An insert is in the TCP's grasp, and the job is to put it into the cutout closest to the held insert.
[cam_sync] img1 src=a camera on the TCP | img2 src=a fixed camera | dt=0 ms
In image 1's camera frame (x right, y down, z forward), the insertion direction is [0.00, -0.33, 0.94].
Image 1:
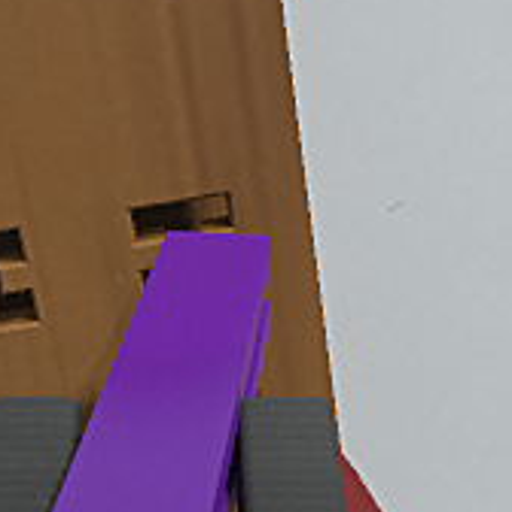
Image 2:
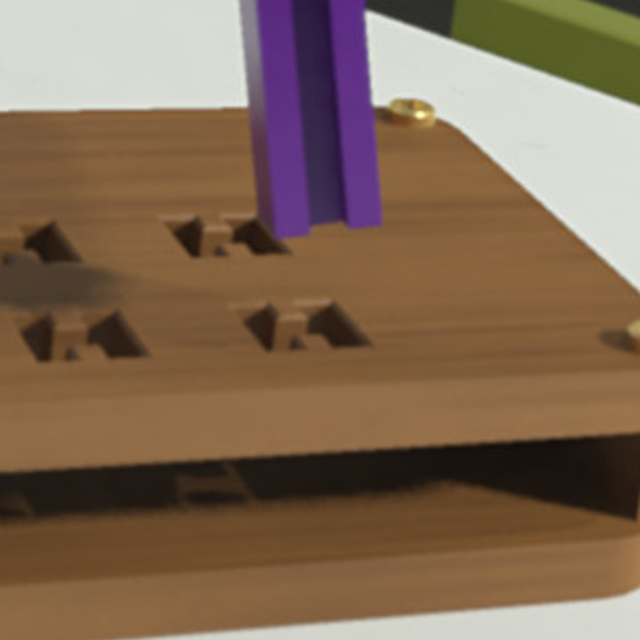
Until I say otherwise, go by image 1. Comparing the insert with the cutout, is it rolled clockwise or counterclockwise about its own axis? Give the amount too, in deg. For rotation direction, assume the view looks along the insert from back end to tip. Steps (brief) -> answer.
Across its tip, its midline runs from [168, 277] to [270, 283]
Matched to the cutout, that would run from [168, 285] to [269, 275]
So it's rolled about 10° clockwise
Answer: 10° clockwise
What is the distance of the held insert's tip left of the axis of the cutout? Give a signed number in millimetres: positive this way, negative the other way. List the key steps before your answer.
Tip at [218, 280], cutout at [186, 250]
Gap along the axis ≈ 13.5 mm
Pushed straight in, it lands at [213, 252]
Its miss has a component of 27.7 px right
Scale that way ≈ 8.42 px/mm
Offset = 27.7 / 8.42 = 3.3 mm
Answer: -3.3
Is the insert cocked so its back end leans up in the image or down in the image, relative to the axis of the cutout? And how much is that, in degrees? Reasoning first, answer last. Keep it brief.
Tip at [218, 280]
30 mm back along its center line: [178, 418]
If it were straight, that would be at [234, 366]
The difference has a component of 55.0 px down in the image
At about 10.75 px/mm, that's 55.0 / 10.75 = 5.1 mm
Its back end leans asin(5.1 / 30) = 10° that way, so its tip points up in the image
Answer: 10° down
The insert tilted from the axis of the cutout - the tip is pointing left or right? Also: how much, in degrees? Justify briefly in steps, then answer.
Tip at [218, 280]
30 mm back along its center line: [178, 418]
If it were straight, that would be at [234, 366]
The difference has a component of 54.3 px left
At about 11.48 px/mm, that's 54.3 / 11.48 = 4.7 mm
Its back end leans asin(4.7 / 30) = 9° that way, so its tip points right
Answer: 9° right
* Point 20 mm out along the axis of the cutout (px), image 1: [189, 294]
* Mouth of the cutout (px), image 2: [299, 324]
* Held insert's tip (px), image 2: [319, 220]
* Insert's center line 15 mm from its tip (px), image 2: [307, 80]
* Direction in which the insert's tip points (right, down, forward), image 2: [0.08, 0.96, 0.26]
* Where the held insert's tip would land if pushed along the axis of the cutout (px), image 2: [304, 337]
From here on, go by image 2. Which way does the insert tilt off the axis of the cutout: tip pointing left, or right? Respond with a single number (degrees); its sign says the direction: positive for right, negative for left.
12
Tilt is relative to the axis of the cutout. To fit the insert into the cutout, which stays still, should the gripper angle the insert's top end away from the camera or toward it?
Angle the top end 7 degrees toward the camera.
